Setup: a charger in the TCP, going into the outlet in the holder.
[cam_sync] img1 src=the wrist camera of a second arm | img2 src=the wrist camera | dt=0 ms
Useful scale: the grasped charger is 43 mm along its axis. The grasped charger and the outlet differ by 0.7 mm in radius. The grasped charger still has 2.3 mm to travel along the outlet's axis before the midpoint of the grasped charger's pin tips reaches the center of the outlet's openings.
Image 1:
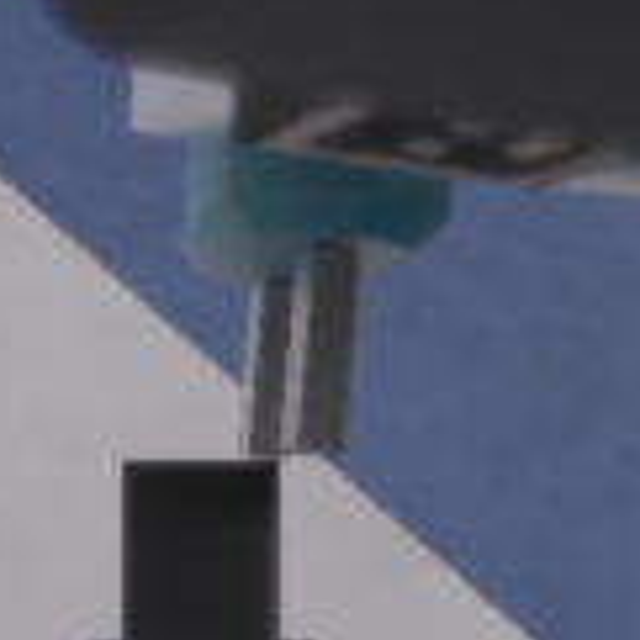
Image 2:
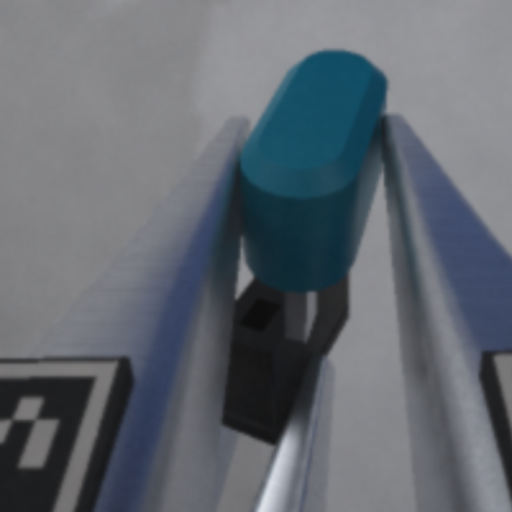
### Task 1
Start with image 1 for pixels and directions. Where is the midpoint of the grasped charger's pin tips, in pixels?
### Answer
(284, 457)
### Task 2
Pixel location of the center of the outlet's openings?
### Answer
(204, 483)
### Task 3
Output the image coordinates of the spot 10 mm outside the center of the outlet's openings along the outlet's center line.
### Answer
(204, 376)
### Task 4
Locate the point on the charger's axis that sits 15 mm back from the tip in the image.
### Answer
(298, 294)
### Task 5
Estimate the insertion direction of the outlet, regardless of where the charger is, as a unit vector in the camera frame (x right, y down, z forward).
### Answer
[0.00, 0.99, -0.13]
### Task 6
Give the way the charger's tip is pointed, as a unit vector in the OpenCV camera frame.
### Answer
[-0.09, 1.00, -0.04]
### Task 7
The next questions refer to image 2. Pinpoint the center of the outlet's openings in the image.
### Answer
(286, 277)
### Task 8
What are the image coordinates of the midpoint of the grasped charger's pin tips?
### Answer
(316, 281)
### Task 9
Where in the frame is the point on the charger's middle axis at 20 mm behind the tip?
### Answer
(318, 204)
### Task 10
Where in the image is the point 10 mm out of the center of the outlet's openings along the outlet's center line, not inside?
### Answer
(284, 237)
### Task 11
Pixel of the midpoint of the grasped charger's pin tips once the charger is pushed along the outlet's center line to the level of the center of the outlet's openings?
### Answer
(316, 291)
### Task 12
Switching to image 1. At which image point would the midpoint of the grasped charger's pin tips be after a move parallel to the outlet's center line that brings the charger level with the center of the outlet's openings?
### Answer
(284, 482)
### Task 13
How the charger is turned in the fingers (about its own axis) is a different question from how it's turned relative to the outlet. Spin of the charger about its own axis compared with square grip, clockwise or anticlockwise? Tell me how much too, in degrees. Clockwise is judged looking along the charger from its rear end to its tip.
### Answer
15° clockwise
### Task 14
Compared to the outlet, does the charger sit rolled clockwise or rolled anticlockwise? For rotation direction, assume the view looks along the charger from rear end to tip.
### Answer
Anticlockwise
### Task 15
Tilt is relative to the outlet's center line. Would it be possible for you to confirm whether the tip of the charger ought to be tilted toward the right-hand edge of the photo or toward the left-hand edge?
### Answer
It ought to be tilted toward the right-hand edge.
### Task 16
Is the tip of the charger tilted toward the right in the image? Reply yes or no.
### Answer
no
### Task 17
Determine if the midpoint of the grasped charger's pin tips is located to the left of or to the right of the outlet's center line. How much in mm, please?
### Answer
7 mm right
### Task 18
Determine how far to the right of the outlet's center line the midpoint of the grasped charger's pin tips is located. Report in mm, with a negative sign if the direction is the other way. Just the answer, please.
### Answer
7
